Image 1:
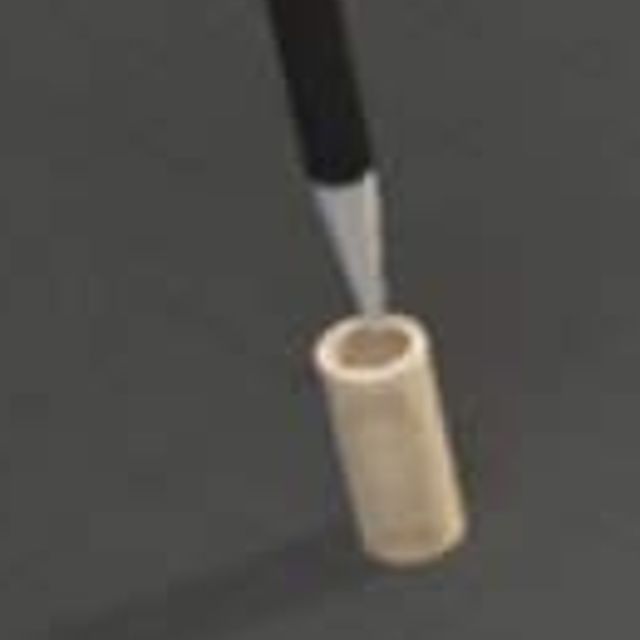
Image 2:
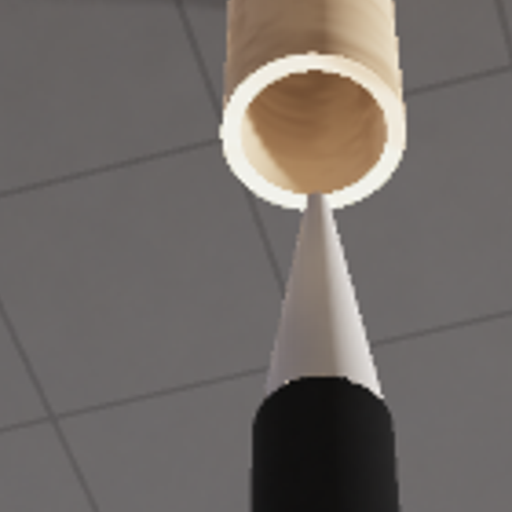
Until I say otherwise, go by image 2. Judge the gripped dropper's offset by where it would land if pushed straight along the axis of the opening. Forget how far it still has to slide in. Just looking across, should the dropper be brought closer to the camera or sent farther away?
closer
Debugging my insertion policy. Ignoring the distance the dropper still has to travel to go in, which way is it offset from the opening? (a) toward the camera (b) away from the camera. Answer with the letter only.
b
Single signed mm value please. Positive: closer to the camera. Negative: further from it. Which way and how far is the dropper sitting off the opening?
-4.5
